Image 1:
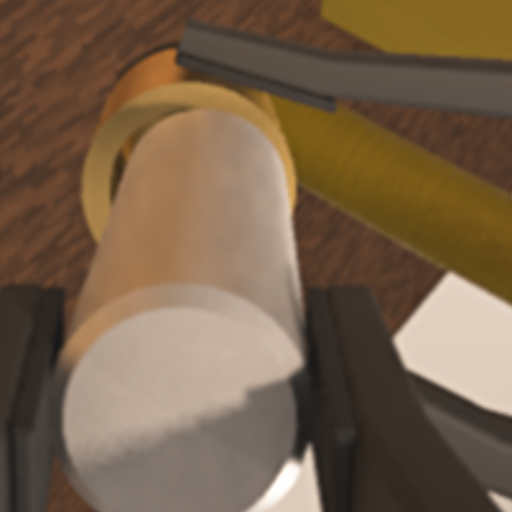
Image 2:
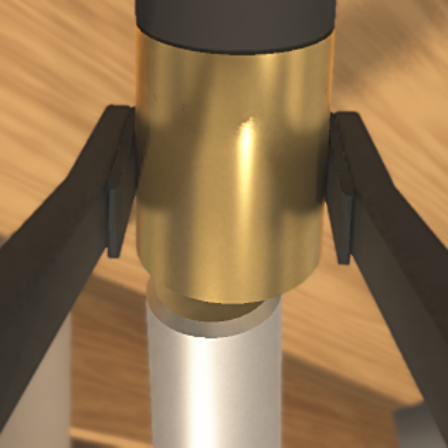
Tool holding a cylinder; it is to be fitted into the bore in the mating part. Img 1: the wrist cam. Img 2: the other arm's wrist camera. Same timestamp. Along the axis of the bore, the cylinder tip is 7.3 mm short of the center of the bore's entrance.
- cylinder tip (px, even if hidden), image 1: [205, 186]
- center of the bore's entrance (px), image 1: [189, 188]
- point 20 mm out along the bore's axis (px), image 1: [188, 218]
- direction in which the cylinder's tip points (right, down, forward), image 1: [0.01, -0.10, 0.99]
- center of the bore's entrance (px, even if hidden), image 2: [229, 239]
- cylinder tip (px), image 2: [213, 278]
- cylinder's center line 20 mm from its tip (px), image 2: [215, 363]
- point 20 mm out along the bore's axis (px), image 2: [226, 327]
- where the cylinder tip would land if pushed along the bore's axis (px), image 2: [214, 244]
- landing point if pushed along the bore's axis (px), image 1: [204, 176]
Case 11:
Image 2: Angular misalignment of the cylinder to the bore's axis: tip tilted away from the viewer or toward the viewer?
toward
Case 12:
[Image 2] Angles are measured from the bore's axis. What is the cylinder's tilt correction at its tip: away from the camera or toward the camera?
The tip needs 2° away from the camera.
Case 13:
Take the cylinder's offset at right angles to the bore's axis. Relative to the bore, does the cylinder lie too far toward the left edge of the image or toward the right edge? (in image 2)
It lies too far toward the left edge.
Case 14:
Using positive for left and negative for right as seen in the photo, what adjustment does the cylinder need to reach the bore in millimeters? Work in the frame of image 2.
-2.8 mm
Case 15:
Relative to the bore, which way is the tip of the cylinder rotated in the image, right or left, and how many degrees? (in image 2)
Left, 2 degrees
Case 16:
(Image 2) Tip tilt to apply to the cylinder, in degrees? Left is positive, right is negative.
-2°
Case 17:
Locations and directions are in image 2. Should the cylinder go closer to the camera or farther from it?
Farther
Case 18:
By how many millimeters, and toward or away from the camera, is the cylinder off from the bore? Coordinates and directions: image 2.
1.9 mm toward the camera.
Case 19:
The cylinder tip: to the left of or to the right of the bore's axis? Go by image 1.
right
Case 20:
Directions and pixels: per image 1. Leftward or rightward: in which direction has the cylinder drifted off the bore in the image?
Rightward
